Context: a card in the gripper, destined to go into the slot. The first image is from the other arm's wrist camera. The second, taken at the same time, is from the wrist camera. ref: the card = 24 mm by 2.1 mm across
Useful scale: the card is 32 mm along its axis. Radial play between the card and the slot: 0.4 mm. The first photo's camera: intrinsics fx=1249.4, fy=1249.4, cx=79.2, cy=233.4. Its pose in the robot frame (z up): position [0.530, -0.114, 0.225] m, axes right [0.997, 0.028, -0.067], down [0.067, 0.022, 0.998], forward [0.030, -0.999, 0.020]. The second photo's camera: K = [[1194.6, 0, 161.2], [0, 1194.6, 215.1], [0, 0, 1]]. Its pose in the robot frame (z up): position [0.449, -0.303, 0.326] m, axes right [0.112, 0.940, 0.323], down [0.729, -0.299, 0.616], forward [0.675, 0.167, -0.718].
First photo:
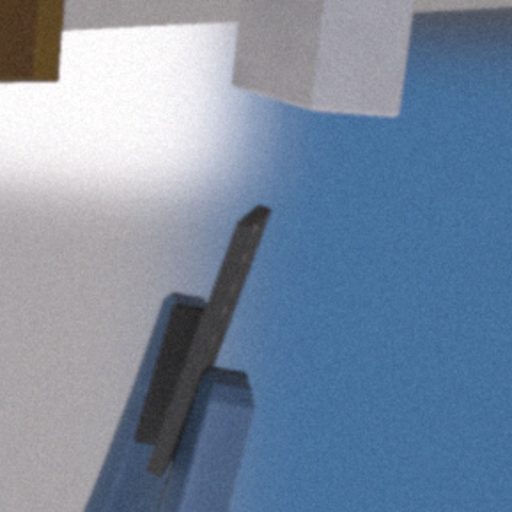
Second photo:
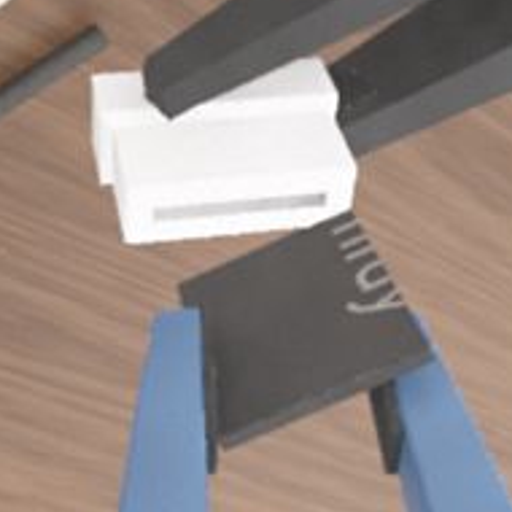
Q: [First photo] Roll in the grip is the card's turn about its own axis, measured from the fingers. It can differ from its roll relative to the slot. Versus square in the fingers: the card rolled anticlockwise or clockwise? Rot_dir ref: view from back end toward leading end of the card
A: anticlockwise
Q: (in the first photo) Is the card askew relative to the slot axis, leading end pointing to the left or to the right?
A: right
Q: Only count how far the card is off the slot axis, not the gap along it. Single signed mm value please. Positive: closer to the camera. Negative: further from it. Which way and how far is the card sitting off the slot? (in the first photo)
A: 1.2
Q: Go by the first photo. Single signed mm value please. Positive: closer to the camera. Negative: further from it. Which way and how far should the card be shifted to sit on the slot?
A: -1.2
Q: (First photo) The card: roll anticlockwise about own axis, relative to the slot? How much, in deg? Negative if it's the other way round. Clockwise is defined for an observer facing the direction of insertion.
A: 23
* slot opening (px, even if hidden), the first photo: (306, 100)
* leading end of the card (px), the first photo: (256, 214)
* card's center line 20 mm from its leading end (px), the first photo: (201, 362)
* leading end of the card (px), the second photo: (265, 251)
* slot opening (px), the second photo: (240, 207)
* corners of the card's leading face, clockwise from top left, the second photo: (175, 283), (349, 206), (354, 219), (182, 296)
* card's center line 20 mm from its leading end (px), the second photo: (300, 337)
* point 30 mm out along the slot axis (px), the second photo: (294, 367)
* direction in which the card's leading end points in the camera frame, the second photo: [-0.12, -0.45, 0.88]
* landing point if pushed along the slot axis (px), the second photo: (240, 181)
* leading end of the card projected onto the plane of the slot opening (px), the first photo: (269, 97)
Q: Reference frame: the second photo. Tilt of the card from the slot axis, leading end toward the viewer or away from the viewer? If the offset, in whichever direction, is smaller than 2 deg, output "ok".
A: away
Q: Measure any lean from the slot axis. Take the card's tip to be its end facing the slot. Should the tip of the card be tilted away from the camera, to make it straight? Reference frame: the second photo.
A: No
